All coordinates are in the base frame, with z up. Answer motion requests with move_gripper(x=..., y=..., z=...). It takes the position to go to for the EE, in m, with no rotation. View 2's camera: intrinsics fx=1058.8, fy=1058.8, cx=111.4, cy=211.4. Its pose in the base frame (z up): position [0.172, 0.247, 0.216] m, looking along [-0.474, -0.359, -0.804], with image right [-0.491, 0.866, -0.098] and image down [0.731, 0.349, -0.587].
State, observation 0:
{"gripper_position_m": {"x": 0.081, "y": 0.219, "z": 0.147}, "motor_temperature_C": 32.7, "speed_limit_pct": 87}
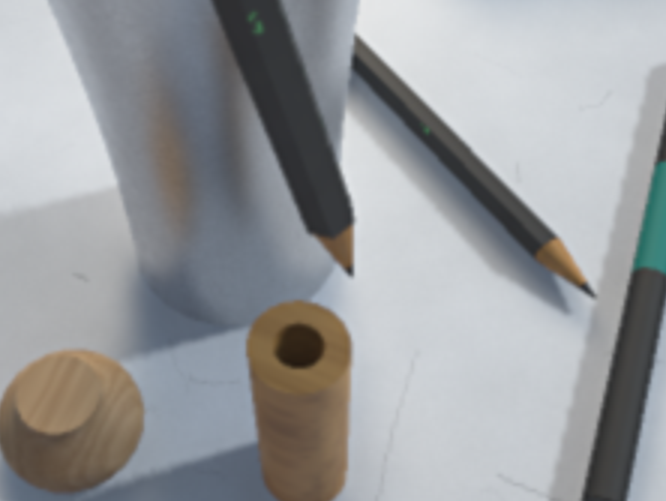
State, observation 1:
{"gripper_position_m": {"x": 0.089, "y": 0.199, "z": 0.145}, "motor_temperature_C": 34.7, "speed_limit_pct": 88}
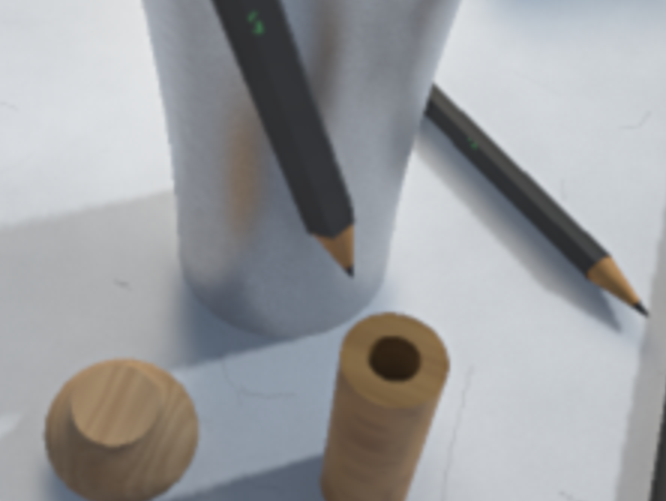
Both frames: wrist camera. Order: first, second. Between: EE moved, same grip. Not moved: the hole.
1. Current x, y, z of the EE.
{"x": 0.089, "y": 0.199, "z": 0.145}
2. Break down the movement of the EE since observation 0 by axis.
{"x": 0.008, "y": -0.020, "z": -0.002}
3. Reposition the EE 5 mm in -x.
move_gripper(x=0.084, y=0.199, z=0.145)
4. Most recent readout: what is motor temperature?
34.7 C
